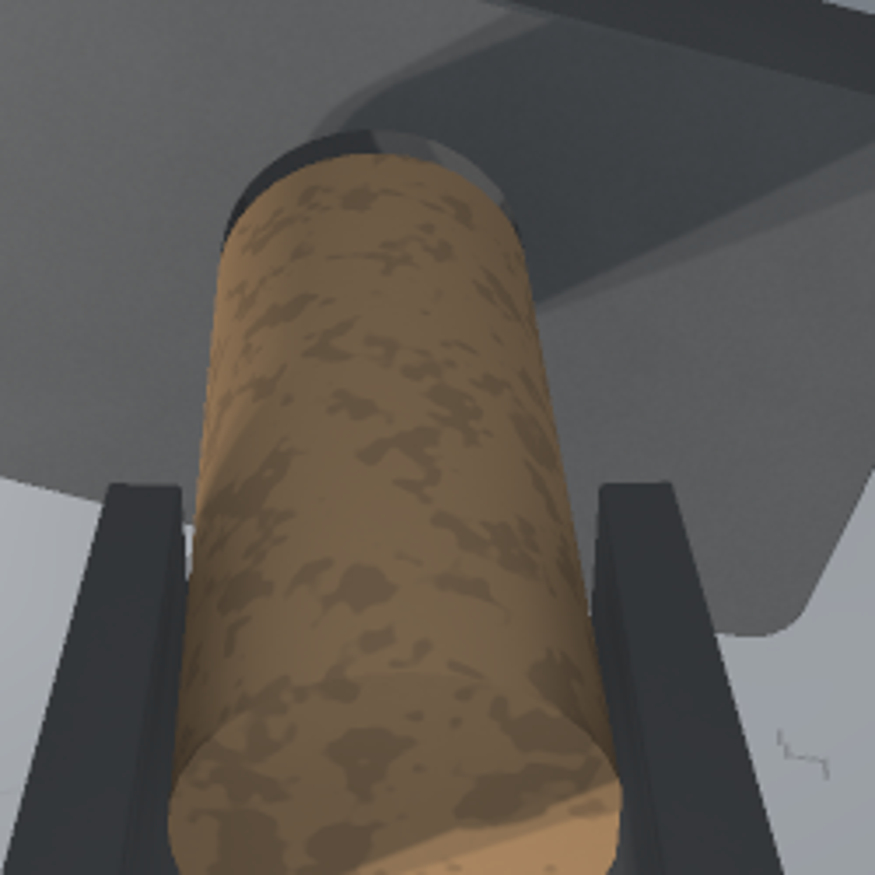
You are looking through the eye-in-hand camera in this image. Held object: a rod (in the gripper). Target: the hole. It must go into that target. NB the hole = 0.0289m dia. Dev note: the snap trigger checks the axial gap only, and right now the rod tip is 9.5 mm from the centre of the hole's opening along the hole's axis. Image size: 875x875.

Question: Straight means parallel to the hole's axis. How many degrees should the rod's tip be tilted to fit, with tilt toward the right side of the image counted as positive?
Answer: 2°
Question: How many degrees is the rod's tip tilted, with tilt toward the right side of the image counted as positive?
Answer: -2°
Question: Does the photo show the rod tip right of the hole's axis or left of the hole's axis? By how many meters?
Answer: right, 0.0001 m
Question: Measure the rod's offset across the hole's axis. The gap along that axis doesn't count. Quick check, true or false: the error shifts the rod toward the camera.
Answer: True
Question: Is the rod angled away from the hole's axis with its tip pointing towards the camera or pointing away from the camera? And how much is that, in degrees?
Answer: towards, 1°
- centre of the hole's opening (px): (372, 265)
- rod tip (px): (372, 290)
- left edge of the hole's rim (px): (221, 263)
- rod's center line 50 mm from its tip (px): (389, 663)
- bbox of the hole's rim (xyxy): [222, 131, 523, 390]
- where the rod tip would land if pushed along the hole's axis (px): (373, 240)
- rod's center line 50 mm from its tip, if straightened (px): (368, 657)
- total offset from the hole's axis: 0.0028 m
